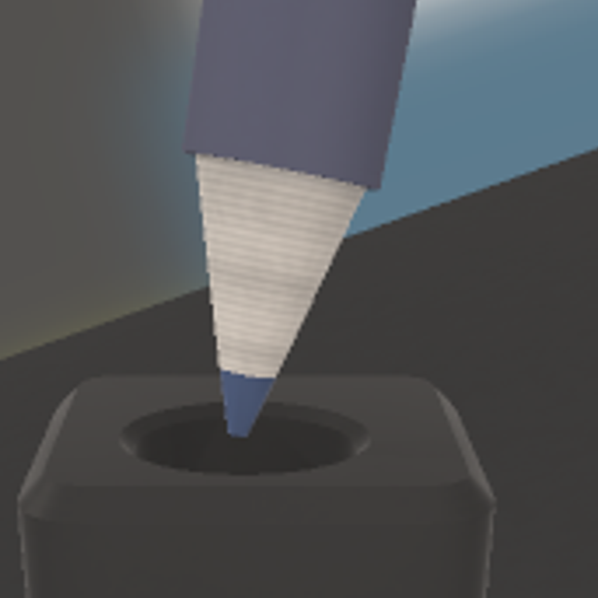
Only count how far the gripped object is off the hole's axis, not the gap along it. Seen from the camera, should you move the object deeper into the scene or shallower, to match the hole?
Deeper
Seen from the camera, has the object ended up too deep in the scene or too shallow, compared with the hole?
Too shallow
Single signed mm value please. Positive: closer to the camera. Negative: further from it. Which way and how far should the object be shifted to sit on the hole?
-2
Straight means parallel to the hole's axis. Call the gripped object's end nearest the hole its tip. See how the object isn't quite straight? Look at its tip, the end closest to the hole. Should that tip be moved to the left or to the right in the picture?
Right
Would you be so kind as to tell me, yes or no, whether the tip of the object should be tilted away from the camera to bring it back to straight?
Yes
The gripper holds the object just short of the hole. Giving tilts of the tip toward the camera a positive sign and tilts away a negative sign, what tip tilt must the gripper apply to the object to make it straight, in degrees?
-8°
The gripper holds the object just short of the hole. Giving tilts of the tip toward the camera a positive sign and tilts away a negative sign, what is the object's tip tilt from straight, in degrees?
+8°
